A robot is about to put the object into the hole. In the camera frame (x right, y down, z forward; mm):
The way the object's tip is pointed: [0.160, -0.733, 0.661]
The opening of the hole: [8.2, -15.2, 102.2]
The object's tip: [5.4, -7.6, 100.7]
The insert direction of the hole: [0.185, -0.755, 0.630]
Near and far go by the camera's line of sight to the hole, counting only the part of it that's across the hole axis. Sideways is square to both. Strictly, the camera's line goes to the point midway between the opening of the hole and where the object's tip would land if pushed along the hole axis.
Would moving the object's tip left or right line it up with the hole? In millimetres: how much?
1 mm right

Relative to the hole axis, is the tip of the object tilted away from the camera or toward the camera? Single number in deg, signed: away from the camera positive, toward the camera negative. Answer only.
2

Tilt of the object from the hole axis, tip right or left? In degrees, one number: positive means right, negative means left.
-1

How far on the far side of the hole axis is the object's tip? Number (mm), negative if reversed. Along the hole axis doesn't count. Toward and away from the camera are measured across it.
4
